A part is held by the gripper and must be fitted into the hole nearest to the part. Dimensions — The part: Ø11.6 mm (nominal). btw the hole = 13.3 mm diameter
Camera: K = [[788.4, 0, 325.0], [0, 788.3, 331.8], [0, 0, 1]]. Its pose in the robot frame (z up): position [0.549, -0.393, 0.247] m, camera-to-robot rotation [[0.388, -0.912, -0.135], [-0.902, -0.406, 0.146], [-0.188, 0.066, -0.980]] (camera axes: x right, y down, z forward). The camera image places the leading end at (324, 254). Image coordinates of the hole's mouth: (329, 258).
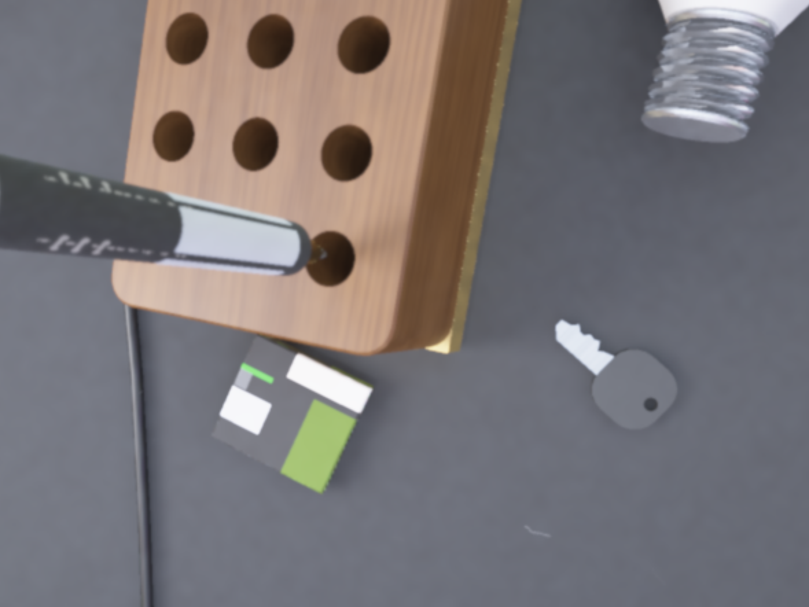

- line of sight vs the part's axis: 25 degrees
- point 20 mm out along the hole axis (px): (290, 252)
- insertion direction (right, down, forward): [0.42, -0.02, 0.91]
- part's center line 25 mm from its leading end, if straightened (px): (272, 246)
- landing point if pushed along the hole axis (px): (328, 255)
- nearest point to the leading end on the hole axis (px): (325, 258)
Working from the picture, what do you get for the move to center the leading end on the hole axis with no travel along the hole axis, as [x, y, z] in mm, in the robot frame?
[-0.7, -0.5, 0.1]
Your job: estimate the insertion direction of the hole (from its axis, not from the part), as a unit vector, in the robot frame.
[0.06, -0.24, -0.97]
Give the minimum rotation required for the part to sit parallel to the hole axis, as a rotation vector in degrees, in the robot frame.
[0, 0, 0]
